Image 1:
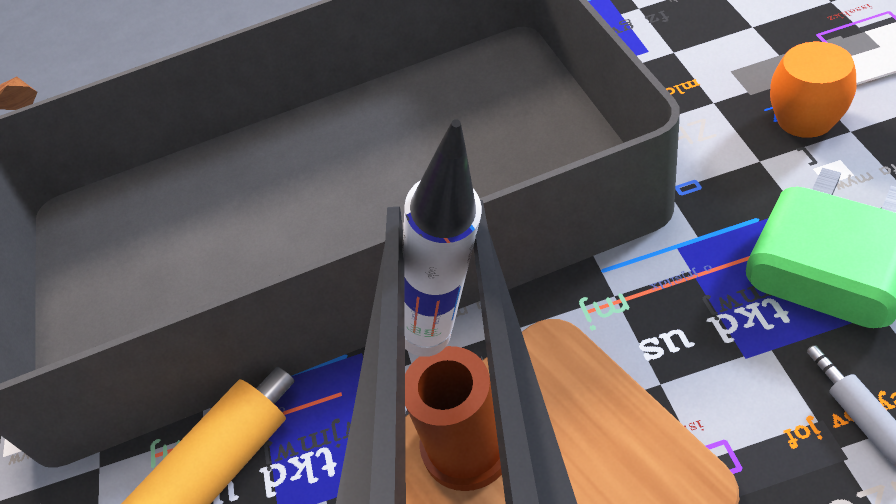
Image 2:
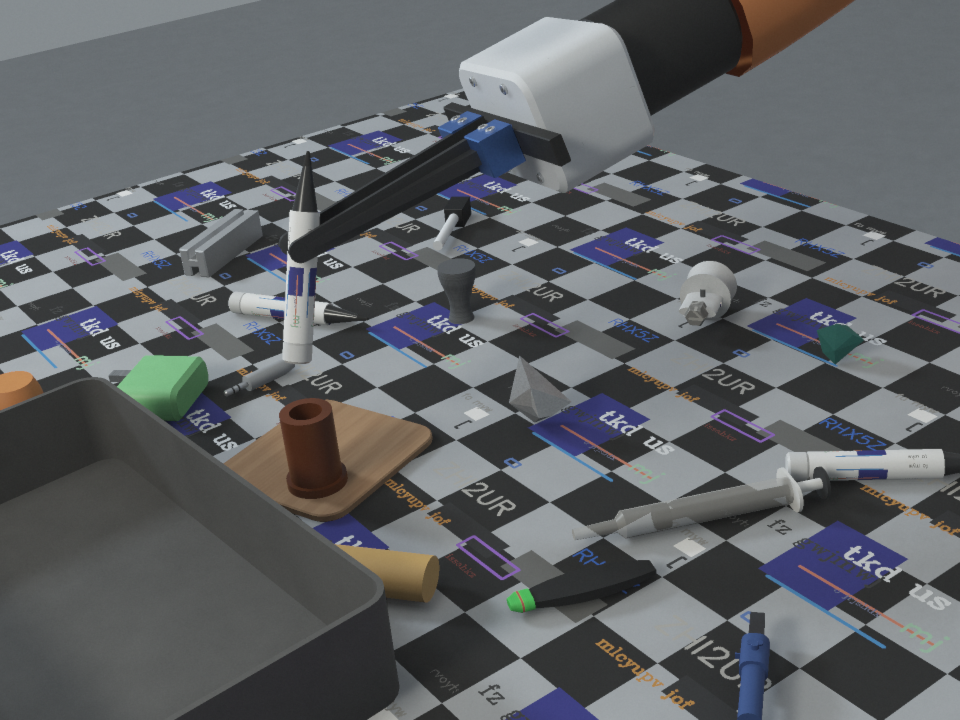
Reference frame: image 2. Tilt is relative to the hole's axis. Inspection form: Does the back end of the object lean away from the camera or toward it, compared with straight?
The back end leans 17° away from the camera.

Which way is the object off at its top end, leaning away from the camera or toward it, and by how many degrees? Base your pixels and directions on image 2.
Away from the camera, 17°

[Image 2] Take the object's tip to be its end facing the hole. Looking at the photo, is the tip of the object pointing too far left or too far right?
It's pointing too far left.

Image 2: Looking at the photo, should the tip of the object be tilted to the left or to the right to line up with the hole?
To the right.

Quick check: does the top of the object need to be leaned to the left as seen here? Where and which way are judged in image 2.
Yes.
